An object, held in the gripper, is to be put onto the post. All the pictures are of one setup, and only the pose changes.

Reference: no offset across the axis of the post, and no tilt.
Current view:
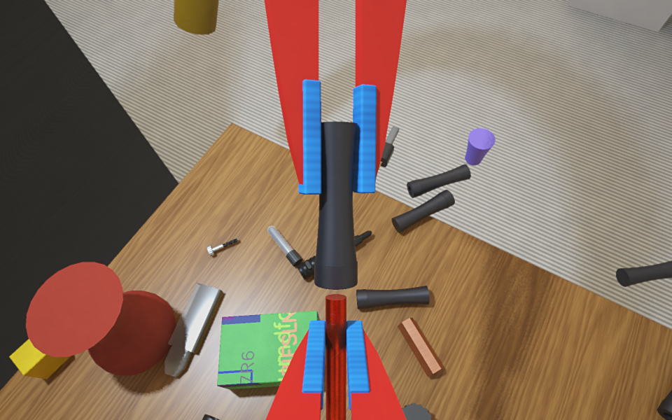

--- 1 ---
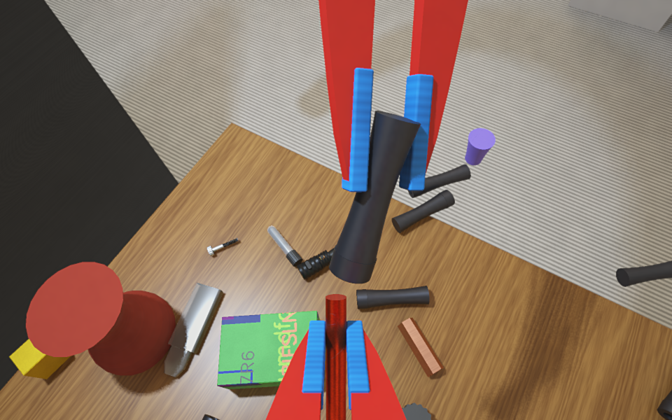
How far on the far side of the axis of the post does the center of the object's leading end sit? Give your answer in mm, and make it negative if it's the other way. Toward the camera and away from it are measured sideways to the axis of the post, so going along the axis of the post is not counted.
-0.1
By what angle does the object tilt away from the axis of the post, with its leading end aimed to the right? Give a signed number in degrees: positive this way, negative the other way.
-15
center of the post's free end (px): [336, 297]
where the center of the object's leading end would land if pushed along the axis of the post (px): [349, 297]

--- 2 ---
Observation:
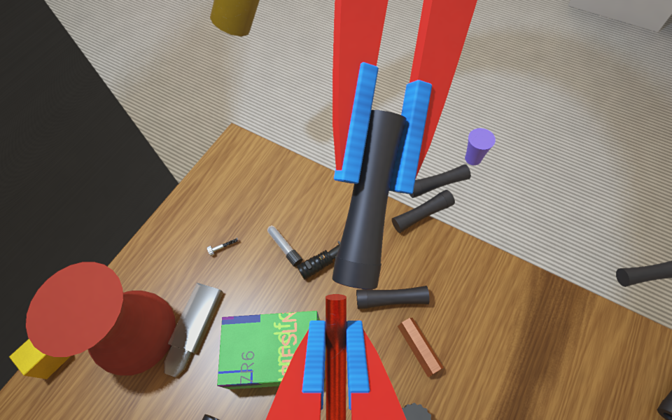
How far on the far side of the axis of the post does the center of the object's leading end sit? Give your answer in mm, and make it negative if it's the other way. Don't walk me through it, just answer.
-10.6
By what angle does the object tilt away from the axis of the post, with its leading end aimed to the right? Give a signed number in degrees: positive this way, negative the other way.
-10
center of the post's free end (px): [336, 297]
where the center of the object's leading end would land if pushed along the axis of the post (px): [354, 306]

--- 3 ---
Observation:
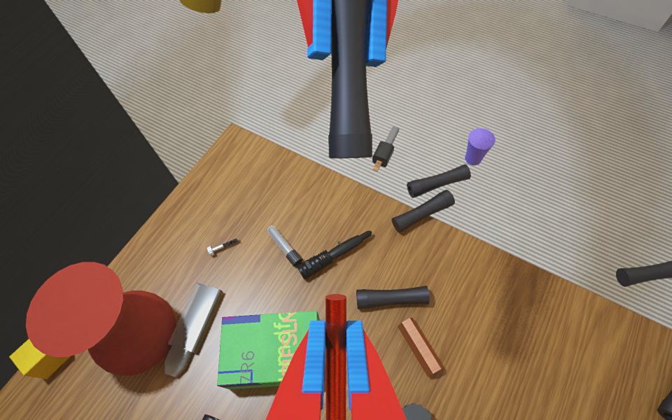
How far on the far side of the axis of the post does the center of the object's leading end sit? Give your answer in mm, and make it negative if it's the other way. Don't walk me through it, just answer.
+2.4
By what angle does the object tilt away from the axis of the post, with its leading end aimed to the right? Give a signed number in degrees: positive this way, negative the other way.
+1
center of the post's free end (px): [336, 297]
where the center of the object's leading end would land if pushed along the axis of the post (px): [350, 295]

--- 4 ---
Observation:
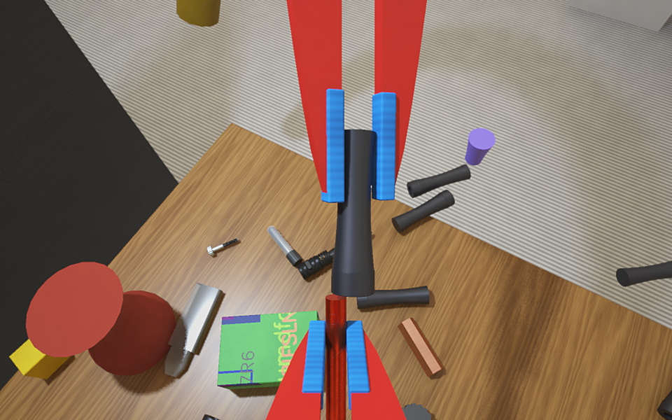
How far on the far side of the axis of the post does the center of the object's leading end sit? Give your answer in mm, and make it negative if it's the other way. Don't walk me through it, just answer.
-2.2
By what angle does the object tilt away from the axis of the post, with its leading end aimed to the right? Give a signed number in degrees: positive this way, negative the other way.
-1
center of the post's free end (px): [336, 297]
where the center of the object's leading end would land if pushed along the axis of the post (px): [352, 299]

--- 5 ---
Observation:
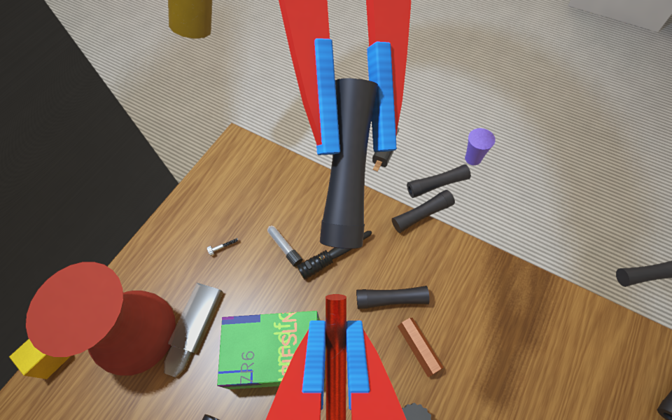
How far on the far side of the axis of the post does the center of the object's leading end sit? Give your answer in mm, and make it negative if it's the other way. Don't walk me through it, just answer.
+1.2
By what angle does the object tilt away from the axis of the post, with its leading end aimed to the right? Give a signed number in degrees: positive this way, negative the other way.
-5
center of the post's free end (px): [336, 297]
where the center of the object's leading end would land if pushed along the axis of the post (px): [341, 296]

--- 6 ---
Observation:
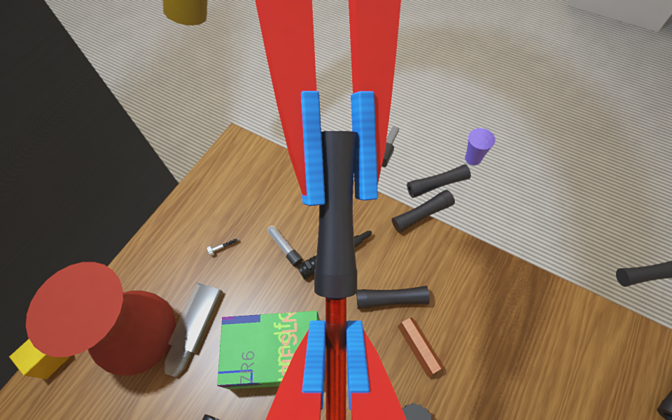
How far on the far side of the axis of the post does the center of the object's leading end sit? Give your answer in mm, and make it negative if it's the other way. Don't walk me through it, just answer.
0.0
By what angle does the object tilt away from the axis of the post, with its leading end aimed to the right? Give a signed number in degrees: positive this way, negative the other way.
0
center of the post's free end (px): [336, 297]
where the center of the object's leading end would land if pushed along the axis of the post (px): [335, 297]
